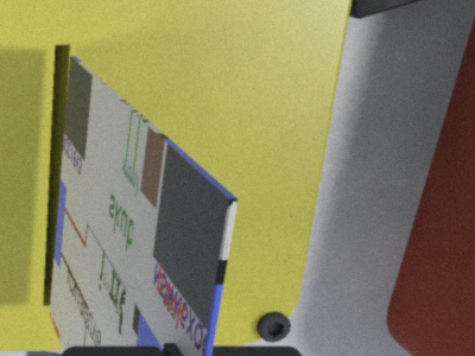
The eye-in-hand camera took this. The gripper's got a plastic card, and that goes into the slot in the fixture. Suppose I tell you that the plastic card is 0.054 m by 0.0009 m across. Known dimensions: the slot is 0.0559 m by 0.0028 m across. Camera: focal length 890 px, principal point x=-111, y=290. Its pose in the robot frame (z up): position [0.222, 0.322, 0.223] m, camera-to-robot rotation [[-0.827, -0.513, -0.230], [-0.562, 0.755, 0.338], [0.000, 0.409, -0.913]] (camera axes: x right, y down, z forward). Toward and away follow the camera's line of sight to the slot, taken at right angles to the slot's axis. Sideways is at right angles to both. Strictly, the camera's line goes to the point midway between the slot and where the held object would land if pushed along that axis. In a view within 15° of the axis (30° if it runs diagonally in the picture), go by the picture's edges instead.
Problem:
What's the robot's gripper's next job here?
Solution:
It's lined up and straight, so slide it straight in.
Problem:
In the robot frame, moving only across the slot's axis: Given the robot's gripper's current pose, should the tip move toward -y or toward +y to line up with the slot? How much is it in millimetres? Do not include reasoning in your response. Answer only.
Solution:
0 mm
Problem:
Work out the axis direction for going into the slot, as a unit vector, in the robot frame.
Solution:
[0.00, 0.00, -1.00]
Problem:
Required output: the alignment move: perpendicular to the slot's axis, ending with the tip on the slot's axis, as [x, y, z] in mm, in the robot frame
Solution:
[0.1, 0.0, 0.0]
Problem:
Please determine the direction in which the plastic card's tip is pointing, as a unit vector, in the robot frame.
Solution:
[0.00, 0.00, -1.00]
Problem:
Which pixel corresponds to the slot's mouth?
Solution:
x=55, y=183
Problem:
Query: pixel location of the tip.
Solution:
x=61, y=193
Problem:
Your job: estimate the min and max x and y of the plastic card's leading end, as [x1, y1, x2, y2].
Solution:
[49, 62, 74, 308]
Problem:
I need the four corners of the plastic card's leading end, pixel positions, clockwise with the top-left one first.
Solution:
x=69, y=62, x=74, y=62, x=53, y=308, x=49, y=308
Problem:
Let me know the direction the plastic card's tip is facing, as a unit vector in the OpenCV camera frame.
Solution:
[0.00, -0.41, 0.91]
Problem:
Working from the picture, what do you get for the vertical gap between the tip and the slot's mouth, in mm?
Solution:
6
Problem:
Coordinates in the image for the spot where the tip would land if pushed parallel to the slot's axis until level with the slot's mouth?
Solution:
x=56, y=183
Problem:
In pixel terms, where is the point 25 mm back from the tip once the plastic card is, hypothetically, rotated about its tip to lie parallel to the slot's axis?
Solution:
x=86, y=237
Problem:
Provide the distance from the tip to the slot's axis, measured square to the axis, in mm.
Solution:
0
